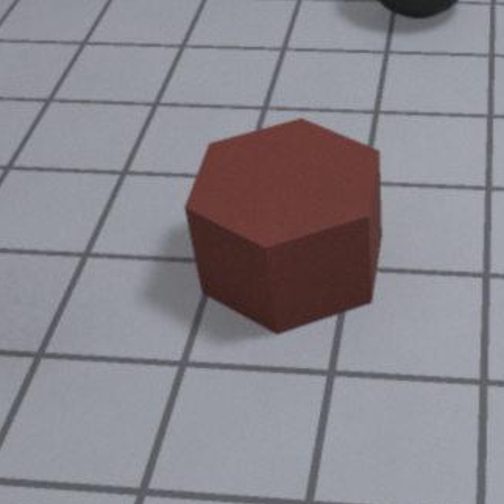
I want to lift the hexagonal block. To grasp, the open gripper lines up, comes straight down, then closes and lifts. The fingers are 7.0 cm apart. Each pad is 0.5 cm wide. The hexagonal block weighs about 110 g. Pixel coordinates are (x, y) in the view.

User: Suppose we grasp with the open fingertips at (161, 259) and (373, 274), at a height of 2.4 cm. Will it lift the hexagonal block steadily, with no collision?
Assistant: No
